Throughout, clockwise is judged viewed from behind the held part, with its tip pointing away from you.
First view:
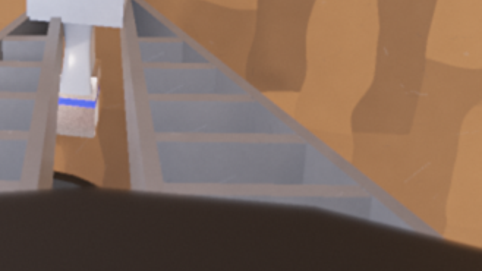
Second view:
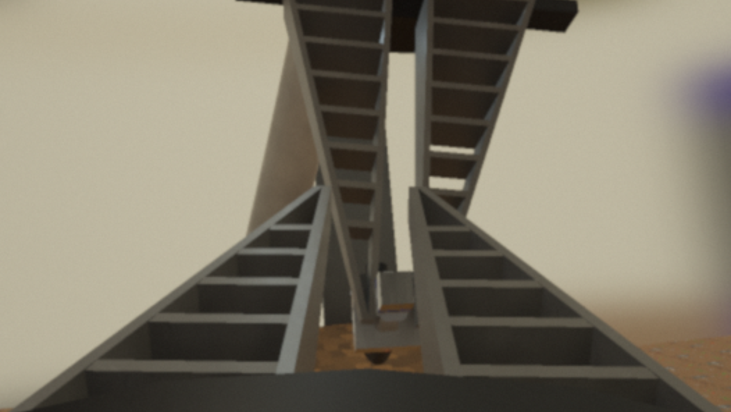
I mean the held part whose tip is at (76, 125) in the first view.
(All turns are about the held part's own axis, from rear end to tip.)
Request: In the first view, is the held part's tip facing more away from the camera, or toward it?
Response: away
